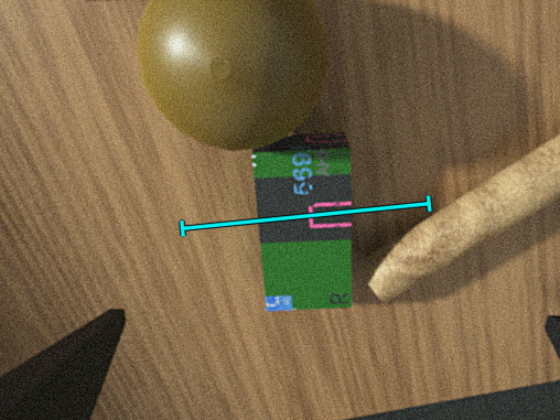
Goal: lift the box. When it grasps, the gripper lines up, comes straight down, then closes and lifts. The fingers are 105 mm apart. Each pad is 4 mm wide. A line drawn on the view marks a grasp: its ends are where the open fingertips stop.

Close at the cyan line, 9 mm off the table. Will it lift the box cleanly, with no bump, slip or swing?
Yes.
